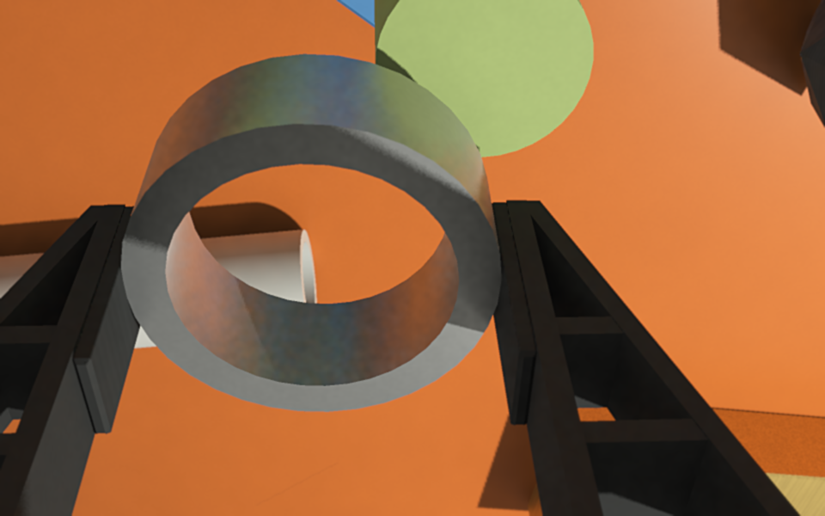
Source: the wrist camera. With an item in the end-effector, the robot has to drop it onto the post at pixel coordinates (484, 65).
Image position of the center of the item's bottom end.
x=320, y=206
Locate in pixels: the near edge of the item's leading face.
x=300, y=53
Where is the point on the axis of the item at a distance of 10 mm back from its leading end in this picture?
x=315, y=258
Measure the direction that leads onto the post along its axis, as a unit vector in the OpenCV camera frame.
[-0.04, -0.62, 0.78]
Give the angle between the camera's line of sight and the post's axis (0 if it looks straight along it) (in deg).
28.0
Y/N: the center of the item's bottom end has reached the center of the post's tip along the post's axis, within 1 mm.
no
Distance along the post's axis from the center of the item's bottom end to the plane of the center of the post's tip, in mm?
4.8 mm
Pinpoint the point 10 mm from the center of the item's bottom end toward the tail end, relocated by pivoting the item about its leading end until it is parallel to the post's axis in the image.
x=316, y=257
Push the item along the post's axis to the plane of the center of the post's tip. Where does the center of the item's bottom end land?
x=321, y=184
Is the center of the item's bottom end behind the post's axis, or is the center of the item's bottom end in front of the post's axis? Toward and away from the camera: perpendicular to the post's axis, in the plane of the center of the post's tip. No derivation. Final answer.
behind
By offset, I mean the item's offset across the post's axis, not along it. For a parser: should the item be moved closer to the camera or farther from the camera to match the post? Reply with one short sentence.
It should be moved closer to the camera.
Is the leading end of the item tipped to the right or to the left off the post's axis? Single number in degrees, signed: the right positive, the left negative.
+0.6
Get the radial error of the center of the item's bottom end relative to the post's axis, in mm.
25.8
